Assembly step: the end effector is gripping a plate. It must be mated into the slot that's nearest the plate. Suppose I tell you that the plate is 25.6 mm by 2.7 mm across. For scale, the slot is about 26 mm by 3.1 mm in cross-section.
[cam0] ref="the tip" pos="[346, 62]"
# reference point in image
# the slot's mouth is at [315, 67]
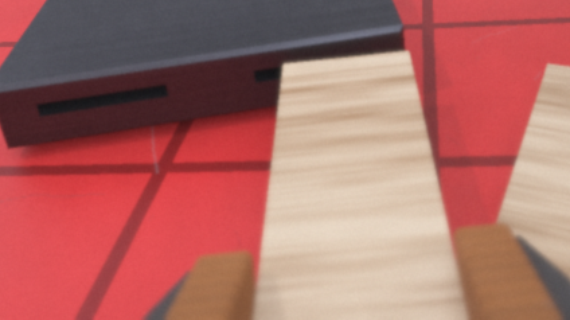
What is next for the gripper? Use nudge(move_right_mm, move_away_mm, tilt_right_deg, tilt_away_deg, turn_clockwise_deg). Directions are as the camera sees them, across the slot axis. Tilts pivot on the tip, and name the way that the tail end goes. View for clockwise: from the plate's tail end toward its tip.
nudge(-6.5, 2.5, 5, 0, 0)
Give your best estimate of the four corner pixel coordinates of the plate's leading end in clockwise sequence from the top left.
[283, 63], [408, 50], [409, 61], [285, 74]
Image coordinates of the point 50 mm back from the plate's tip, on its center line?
[356, 257]
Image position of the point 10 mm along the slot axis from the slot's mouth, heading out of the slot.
[319, 93]
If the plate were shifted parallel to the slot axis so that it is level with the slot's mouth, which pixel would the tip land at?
[344, 51]
